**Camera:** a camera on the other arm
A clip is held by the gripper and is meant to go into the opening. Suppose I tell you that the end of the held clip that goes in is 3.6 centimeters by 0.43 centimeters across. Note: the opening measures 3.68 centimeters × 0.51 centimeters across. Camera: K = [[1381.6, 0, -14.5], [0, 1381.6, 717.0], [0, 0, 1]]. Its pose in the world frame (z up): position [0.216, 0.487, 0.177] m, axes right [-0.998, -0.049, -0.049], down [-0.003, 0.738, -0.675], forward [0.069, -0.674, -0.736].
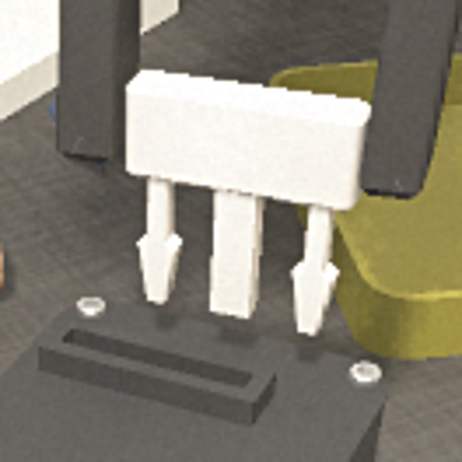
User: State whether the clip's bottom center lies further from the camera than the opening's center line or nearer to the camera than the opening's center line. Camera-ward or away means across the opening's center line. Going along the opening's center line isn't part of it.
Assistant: Further
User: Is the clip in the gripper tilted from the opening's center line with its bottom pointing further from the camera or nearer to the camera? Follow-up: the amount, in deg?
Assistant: 1° further
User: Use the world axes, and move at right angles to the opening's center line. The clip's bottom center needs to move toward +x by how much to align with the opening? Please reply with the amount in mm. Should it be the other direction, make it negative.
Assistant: 13.9
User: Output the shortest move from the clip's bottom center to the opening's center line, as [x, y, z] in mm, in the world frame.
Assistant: [13.9, 4.9, 0.0]
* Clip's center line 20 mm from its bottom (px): [239, 207]
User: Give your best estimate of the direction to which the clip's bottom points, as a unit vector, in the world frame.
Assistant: [-0.03, -0.02, -1.00]
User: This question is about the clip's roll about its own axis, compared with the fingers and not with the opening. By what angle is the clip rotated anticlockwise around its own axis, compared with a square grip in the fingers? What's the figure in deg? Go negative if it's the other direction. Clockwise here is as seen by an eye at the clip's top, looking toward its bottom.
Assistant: -8
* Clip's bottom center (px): [232, 310]
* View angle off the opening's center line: 57°
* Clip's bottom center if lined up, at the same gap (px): [156, 326]
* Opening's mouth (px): [155, 357]
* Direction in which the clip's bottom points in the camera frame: [0.08, 0.66, 0.75]
